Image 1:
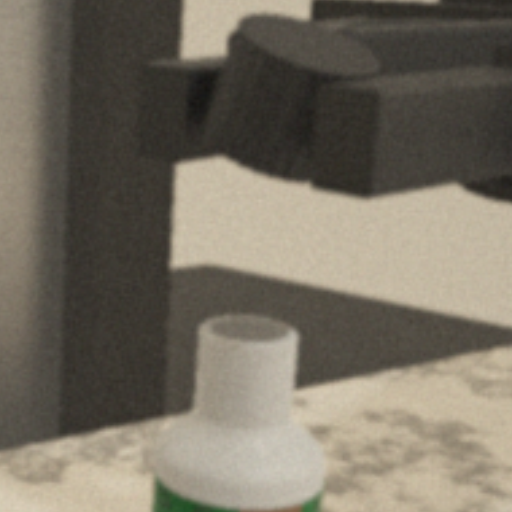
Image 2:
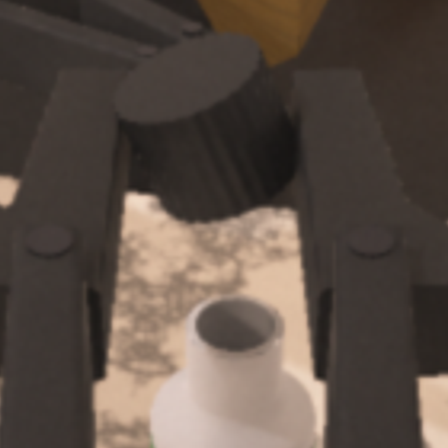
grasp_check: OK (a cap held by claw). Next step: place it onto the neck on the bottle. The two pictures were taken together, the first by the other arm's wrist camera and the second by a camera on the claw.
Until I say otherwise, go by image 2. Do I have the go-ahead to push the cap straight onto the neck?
Not yet. Tilt the cap's tail end 21° to the right, pivoting on its leading end. Move the cap 1 mm to the right. Then guide it straight on.
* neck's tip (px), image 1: [248, 329]
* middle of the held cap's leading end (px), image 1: [268, 148]
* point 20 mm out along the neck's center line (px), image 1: [258, 190]
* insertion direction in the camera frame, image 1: [-0.01, 0.95, 0.30]
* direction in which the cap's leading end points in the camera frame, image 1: [-0.23, 0.81, 0.54]
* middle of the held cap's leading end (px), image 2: [230, 174]
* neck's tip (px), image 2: [235, 324]
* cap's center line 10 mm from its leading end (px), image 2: [201, 111]
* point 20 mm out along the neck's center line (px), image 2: [237, 210]
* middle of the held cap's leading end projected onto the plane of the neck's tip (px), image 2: [228, 325]
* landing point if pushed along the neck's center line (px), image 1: [254, 331]
